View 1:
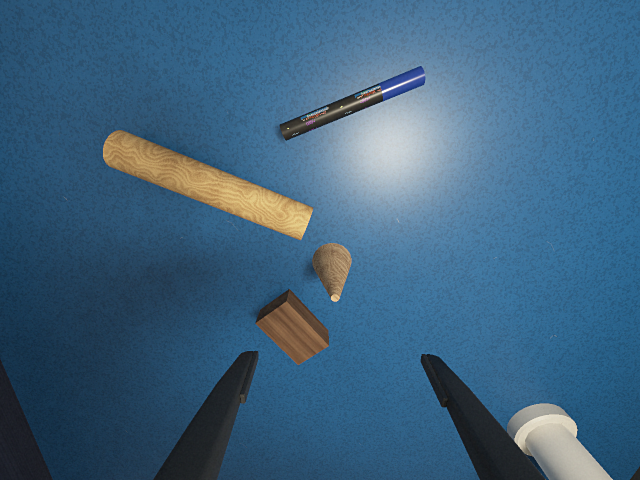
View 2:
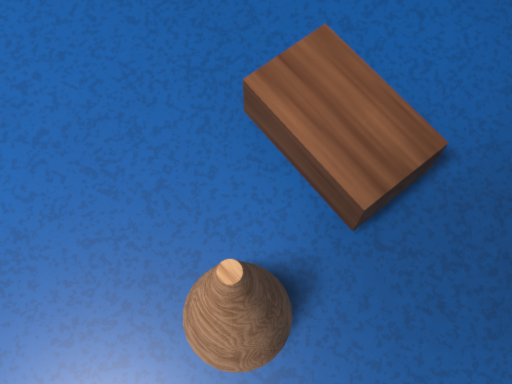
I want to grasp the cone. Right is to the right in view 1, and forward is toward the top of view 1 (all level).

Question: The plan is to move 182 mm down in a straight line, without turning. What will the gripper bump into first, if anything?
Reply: The rod
